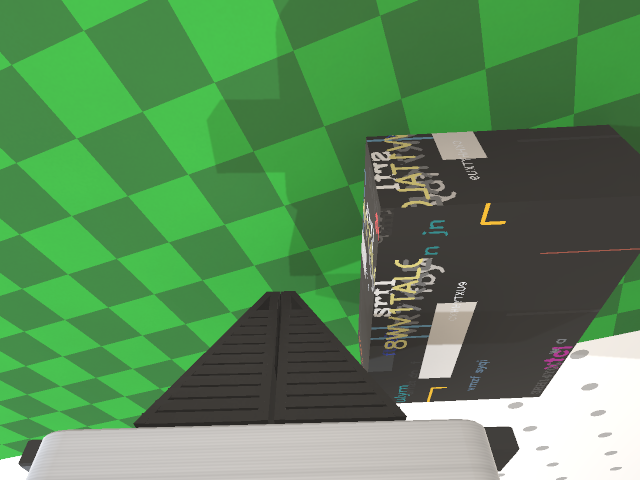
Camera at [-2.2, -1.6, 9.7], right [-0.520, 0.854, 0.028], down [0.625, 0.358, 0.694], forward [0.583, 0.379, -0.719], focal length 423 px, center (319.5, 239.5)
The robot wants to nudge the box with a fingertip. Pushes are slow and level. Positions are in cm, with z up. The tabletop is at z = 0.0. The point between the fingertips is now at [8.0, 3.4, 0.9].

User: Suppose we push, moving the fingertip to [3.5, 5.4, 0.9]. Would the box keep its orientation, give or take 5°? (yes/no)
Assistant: no

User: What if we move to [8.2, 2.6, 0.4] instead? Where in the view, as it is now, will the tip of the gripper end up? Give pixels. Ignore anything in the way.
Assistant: [260, 284]

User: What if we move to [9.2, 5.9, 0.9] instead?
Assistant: [326, 339]

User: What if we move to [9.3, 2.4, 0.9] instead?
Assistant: [239, 314]
